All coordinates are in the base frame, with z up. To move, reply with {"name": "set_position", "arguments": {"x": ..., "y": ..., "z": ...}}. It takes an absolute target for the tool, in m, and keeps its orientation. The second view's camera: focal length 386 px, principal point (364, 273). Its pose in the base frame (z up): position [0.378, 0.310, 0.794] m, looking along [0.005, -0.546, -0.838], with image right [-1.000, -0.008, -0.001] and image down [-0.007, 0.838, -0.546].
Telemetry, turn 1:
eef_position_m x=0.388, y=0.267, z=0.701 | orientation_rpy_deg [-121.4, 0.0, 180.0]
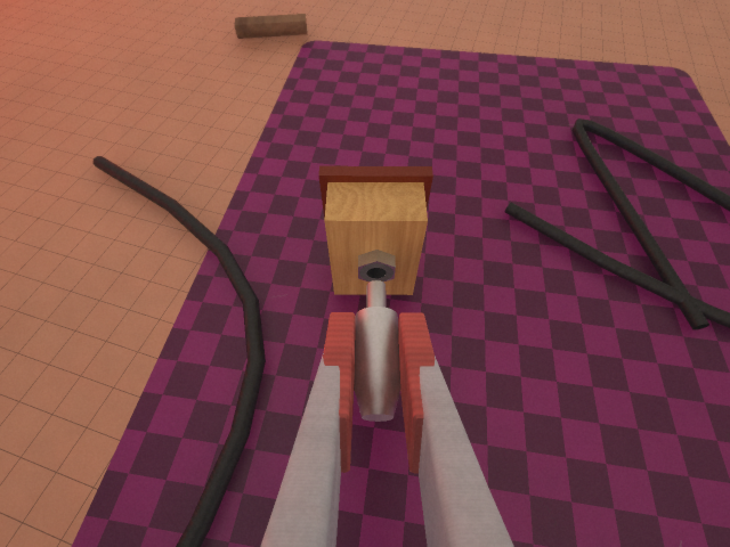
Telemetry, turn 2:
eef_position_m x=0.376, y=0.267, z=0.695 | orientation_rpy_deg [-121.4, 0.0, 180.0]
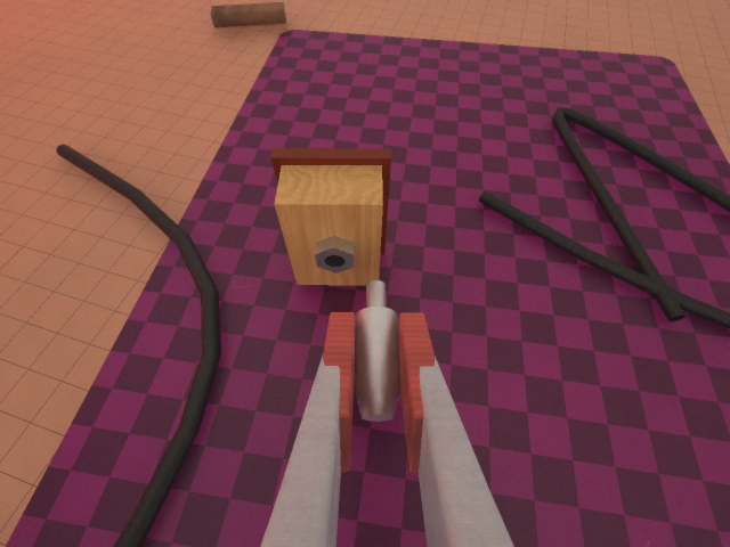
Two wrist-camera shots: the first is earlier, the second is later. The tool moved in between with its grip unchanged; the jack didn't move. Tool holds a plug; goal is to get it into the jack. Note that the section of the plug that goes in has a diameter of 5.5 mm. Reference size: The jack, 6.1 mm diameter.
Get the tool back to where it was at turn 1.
{"name": "set_position", "arguments": {"x": 0.388, "y": 0.267, "z": 0.701}}

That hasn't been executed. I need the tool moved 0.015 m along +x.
{"name": "set_position", "arguments": {"x": 0.391, "y": 0.267, "z": 0.695}}
